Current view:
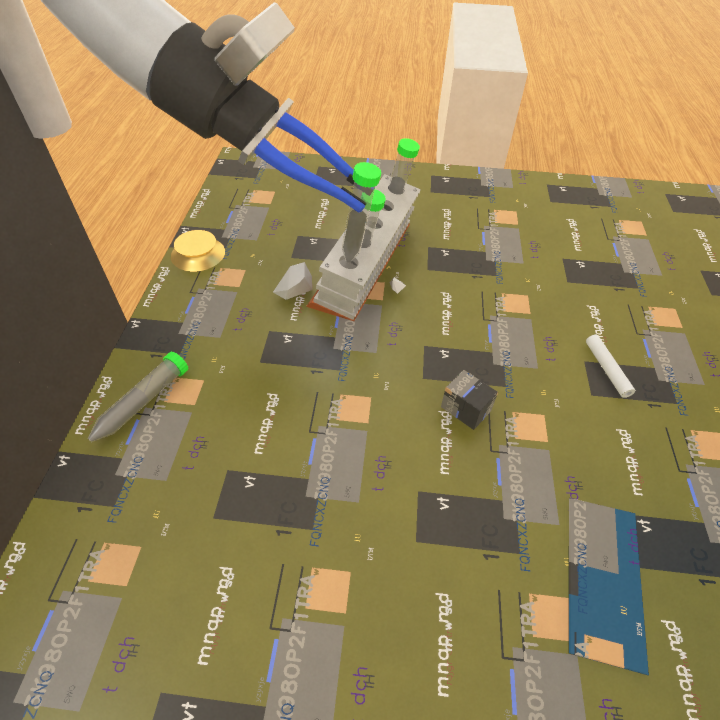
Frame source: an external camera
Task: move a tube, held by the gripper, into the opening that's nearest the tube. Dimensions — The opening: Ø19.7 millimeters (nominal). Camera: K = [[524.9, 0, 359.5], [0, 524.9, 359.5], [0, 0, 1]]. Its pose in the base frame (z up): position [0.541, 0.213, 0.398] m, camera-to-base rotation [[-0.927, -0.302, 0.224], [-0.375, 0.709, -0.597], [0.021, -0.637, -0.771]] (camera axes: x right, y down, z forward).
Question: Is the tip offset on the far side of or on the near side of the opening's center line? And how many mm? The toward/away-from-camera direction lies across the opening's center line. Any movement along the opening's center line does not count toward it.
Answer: Near side, 1.7 mm
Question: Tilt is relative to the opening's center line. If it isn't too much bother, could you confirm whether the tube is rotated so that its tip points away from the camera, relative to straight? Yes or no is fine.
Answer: No
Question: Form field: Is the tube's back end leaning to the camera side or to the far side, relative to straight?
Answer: The back end leans 2° to the far side.
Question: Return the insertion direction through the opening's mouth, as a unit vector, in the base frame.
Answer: [0.19, 0.00, -0.98]
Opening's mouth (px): [348, 261]
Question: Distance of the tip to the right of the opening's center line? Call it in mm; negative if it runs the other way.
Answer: -0.6
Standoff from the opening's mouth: 1.6 mm
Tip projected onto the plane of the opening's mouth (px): [347, 262]
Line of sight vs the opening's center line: 47 deg
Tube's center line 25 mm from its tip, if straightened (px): [352, 242]
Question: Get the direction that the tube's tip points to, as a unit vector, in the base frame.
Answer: [0.16, 0.02, -0.99]
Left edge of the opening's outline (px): [339, 259]
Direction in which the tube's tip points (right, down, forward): [-0.18, 0.60, 0.78]
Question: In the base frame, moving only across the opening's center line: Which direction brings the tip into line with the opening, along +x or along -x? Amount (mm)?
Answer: -x, 0.2 mm
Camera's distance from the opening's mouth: 53.3 cm
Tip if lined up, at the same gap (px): [349, 260]
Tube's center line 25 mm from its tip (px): [352, 242]
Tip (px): [348, 261]
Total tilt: 2 deg
